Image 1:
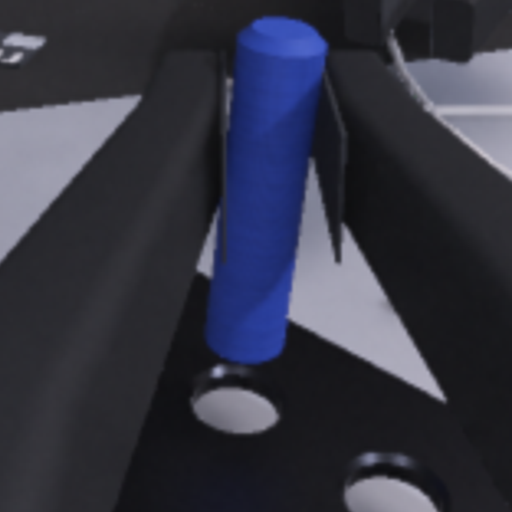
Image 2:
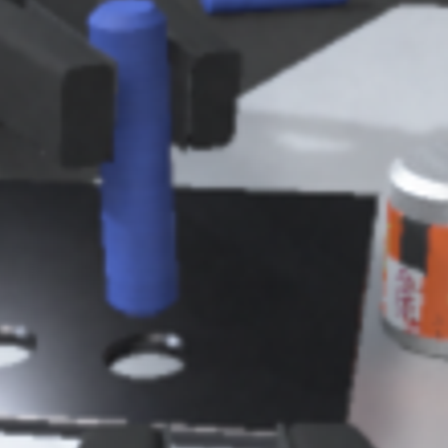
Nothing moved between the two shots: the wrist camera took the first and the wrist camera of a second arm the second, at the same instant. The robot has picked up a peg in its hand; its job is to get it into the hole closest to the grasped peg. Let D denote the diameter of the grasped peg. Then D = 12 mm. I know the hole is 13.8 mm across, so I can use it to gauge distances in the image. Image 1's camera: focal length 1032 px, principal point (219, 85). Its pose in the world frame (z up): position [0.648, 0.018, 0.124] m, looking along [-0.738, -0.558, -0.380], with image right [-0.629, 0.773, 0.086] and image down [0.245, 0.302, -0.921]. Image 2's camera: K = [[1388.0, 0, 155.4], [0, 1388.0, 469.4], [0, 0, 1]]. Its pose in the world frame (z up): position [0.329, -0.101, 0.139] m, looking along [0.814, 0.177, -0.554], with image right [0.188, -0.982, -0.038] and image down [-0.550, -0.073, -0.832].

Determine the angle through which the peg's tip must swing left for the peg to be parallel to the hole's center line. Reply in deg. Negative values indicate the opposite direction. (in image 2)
0
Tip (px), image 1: (243, 347)
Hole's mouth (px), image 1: (237, 397)
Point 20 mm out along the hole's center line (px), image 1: (249, 288)
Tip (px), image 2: (143, 305)
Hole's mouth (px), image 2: (146, 354)
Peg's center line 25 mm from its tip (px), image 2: (135, 169)
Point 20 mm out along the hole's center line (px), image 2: (141, 251)
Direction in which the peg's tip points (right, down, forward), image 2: [0.05, 0.83, 0.56]
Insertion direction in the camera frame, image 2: [0.04, 0.83, 0.55]
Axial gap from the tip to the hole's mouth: 9.6 mm
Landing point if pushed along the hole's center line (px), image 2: (145, 354)
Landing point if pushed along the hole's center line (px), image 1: (237, 398)
